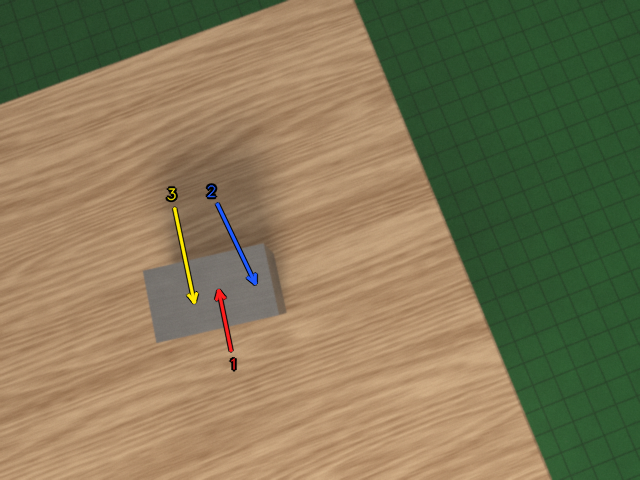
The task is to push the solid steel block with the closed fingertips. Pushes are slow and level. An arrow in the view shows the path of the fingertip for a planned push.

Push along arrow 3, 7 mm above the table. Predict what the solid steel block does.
It slides, and turns counterclockwise by about 35° (seen from above).
